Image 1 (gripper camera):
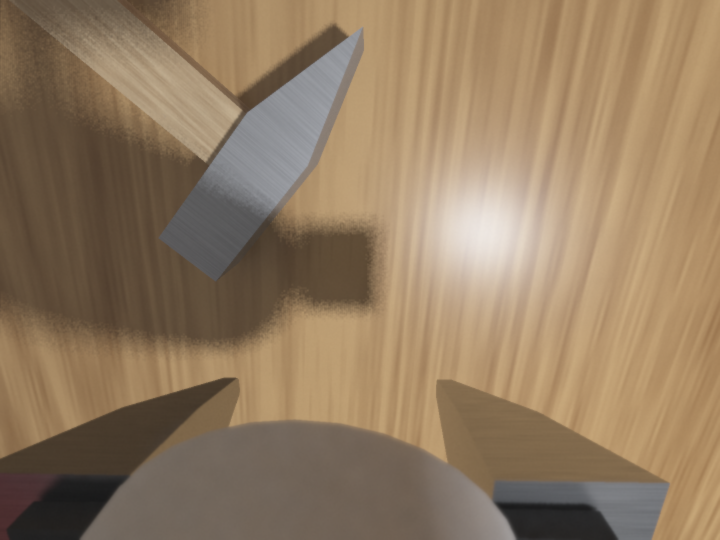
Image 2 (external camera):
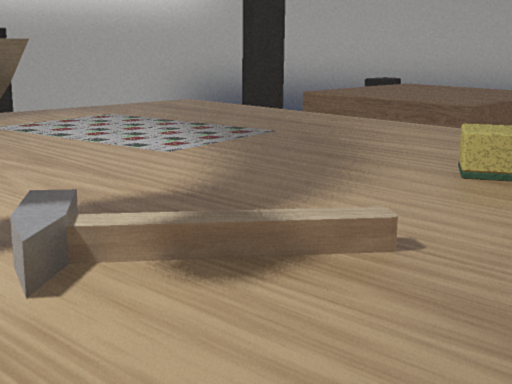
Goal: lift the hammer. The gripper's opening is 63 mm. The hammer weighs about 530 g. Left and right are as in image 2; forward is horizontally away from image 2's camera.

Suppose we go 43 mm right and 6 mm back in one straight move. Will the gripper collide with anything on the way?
No
